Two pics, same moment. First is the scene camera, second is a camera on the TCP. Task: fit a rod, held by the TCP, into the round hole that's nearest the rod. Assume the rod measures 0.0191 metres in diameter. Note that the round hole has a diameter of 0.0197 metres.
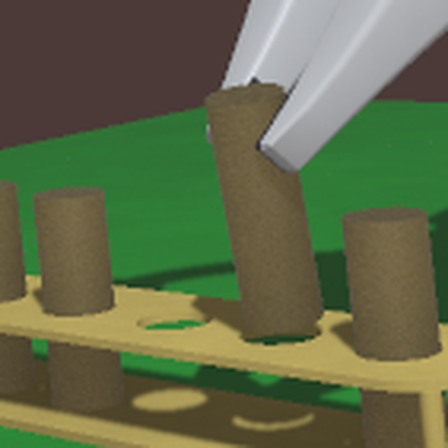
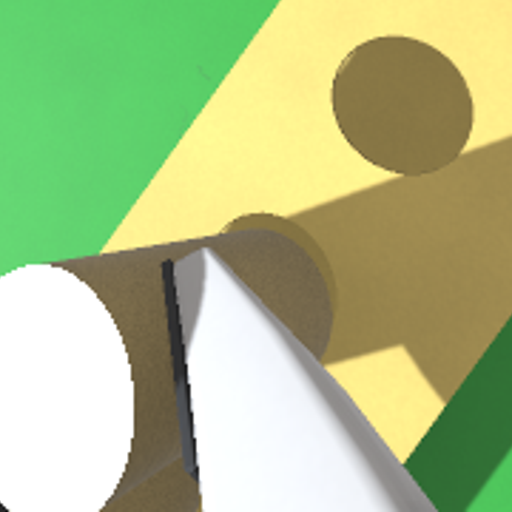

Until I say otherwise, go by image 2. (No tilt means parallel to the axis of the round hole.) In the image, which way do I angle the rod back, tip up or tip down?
Tip up

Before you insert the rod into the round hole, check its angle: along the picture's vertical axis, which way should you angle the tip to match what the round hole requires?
Up

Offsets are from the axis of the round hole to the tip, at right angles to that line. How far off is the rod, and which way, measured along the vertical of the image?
1 mm toward the bottom

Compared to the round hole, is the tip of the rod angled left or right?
Right.

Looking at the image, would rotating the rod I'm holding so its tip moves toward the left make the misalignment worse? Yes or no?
No
